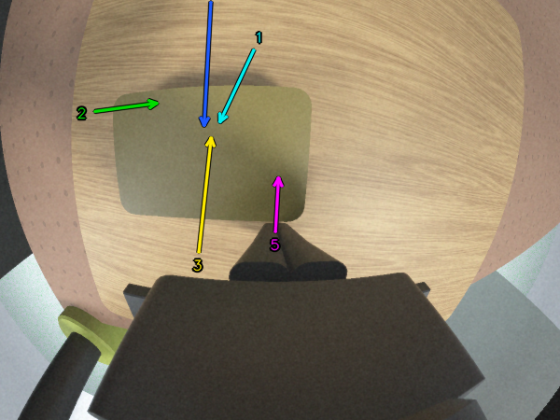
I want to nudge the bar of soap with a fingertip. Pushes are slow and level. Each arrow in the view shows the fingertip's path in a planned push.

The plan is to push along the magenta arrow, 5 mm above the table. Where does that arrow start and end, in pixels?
From (275, 231) to (278, 178)

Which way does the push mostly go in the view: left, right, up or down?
up

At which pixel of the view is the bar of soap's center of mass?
(208, 151)

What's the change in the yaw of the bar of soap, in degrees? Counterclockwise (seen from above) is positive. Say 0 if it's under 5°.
20
